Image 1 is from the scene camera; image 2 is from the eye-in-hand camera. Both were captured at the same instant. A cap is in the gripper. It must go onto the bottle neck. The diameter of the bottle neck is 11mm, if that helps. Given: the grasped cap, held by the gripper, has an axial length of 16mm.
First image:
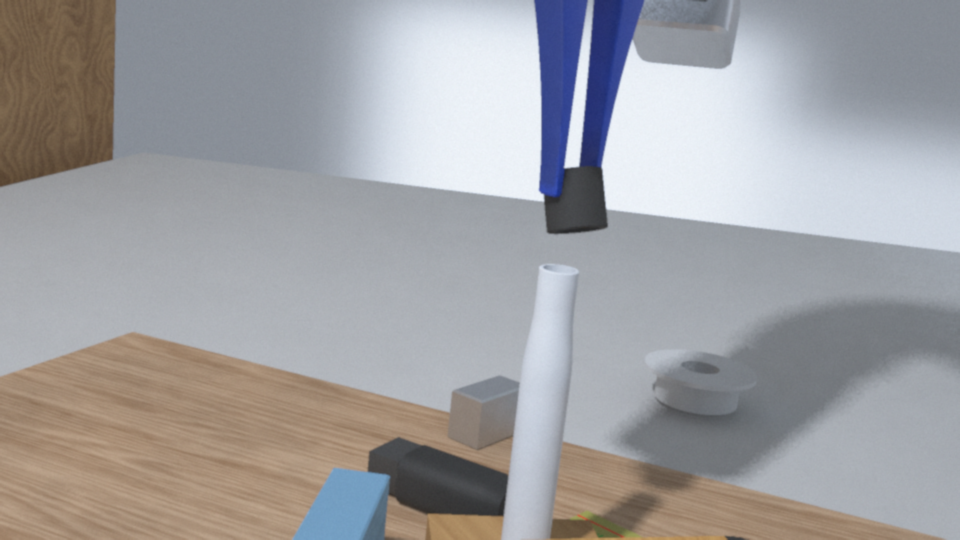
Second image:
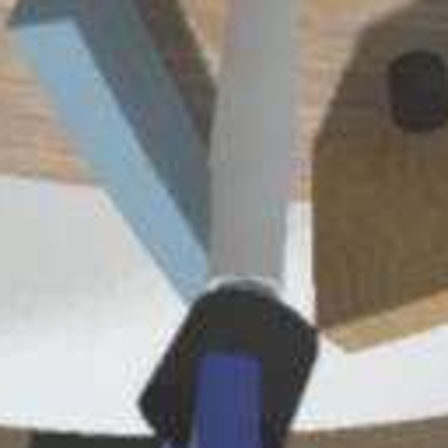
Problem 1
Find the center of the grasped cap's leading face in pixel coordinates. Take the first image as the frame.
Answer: [577, 230]
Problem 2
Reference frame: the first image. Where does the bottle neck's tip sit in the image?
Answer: [559, 268]
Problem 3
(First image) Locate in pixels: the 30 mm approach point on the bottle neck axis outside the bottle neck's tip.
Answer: [573, 160]
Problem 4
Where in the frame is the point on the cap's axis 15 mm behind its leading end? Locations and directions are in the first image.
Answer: [572, 177]
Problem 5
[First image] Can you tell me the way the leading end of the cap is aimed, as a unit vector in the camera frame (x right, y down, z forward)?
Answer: [0.09, 0.99, -0.06]
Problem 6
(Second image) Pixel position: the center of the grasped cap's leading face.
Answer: [254, 332]
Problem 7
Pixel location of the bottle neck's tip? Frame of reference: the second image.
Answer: [245, 294]
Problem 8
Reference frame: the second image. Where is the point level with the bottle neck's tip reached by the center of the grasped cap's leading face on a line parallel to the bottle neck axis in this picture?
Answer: [257, 268]
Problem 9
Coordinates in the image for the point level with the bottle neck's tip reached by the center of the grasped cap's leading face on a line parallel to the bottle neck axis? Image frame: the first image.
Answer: [572, 265]
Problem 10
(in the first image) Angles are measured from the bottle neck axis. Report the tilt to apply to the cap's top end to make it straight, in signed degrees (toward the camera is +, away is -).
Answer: +16°
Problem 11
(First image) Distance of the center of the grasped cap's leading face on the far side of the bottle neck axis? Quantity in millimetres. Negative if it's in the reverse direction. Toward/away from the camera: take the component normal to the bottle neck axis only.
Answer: 6.6
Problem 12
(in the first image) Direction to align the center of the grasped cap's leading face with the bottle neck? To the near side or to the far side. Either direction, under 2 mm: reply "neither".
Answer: near side
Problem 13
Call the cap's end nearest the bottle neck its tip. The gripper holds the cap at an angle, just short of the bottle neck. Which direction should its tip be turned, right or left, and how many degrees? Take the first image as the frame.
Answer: Left, 12 degrees
